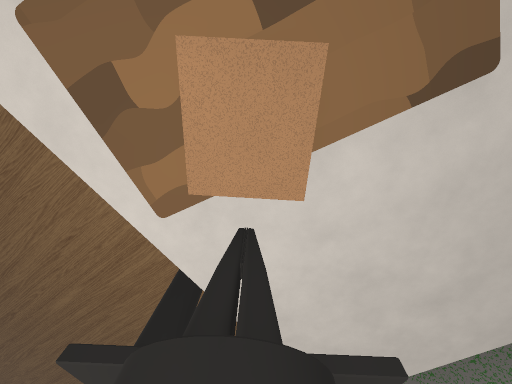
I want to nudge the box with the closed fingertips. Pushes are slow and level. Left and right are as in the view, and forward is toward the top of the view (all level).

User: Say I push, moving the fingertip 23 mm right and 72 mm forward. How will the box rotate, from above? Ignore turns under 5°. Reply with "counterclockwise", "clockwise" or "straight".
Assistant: counterclockwise
